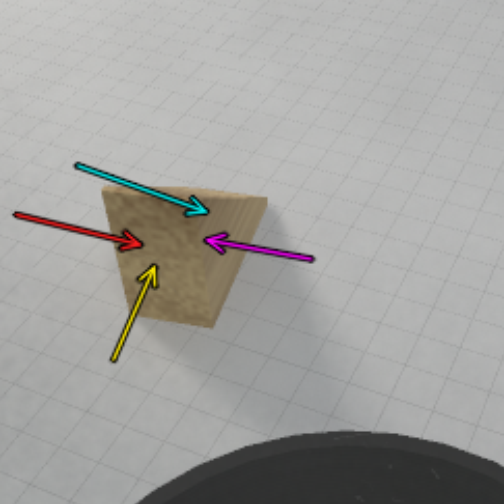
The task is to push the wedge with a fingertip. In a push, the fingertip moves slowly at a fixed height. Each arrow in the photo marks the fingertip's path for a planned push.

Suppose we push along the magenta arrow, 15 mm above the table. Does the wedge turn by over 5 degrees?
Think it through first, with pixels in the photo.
The push goes from (311, 259) to (207, 240).
In the photo, it goes mostly left.
The center of mass is at (188, 234).
The push's line passes through the center of mass.
Pushing left, through the center of mass, slides it with almost no turn.
Answer: No.
